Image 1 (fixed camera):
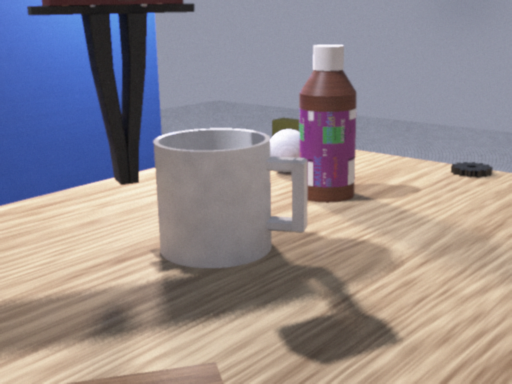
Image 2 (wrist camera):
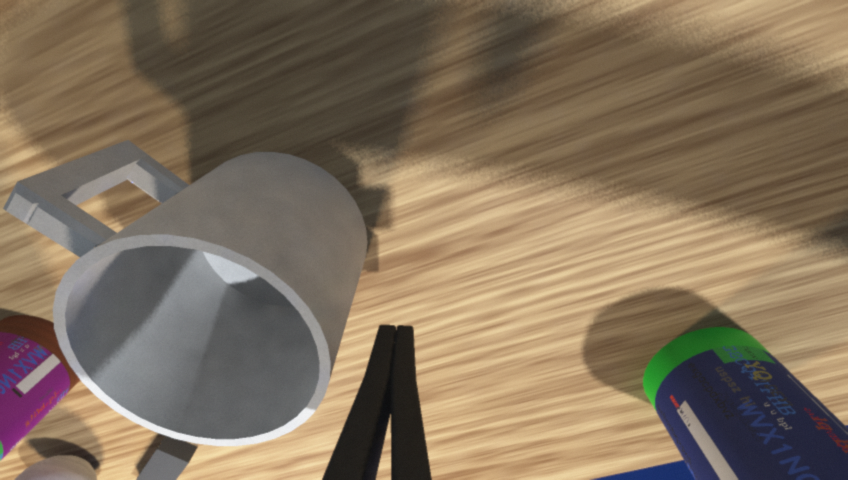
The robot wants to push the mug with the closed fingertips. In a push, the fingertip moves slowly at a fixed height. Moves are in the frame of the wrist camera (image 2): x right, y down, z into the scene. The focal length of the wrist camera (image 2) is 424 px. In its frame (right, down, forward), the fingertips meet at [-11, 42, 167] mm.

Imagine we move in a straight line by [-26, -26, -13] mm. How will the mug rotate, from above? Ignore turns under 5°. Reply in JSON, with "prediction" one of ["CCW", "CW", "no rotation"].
{"prediction": "CCW"}

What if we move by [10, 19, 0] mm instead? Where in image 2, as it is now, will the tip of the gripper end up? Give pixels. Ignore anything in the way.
[421, 394]

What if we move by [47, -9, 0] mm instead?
[515, 322]

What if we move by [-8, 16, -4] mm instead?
[374, 389]

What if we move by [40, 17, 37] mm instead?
[484, 361]
